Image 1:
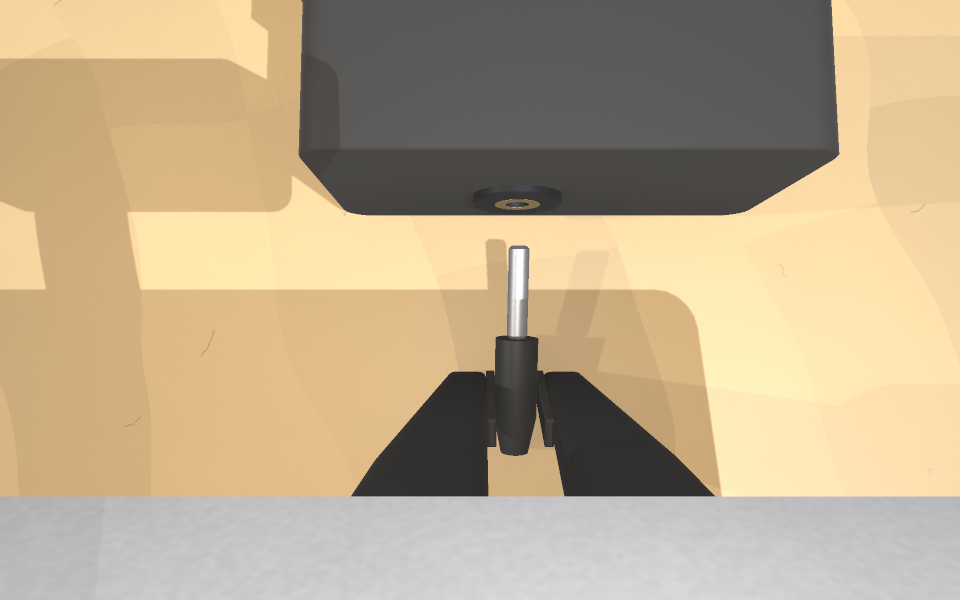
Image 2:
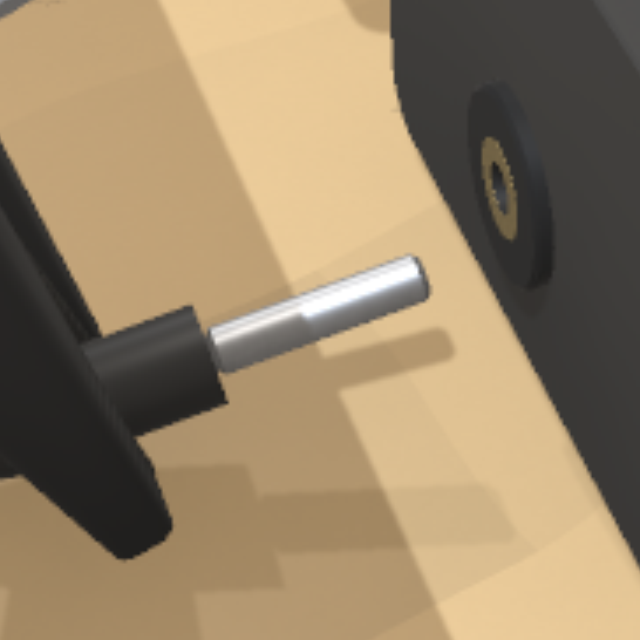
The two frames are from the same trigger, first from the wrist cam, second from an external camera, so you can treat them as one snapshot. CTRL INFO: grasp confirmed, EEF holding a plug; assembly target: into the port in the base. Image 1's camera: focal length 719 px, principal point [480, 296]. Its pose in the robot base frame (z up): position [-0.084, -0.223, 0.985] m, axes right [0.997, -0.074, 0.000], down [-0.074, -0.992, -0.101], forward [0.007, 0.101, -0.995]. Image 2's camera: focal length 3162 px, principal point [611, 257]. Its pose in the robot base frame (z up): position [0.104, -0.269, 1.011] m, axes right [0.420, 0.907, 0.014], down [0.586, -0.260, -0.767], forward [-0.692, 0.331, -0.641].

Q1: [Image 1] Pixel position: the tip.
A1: [519, 245]
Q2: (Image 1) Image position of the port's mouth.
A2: [517, 204]
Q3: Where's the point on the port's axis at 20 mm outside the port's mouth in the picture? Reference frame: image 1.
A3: [517, 312]
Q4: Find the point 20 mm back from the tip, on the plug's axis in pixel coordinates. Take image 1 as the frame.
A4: [516, 348]
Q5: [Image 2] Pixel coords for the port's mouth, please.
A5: [499, 188]
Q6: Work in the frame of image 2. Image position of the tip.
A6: [425, 274]
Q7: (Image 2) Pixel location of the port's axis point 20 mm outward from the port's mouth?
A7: [253, 243]
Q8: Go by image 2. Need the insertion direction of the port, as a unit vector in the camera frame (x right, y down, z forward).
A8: [0.94, -0.22, 0.28]
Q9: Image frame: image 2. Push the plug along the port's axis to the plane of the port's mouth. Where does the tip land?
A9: [503, 256]
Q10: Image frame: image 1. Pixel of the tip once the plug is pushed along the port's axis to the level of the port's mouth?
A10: [519, 212]
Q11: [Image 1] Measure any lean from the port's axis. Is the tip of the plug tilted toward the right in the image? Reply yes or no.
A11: yes
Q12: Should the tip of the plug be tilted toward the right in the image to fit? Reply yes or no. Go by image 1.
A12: no
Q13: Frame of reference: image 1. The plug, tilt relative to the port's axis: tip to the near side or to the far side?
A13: near side
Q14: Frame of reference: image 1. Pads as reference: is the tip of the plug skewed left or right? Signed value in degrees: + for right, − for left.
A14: 1
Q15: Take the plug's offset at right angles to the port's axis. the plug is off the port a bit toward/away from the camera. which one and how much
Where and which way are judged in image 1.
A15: away, 6.5 mm
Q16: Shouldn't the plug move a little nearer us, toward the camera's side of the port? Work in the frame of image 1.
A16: Yes
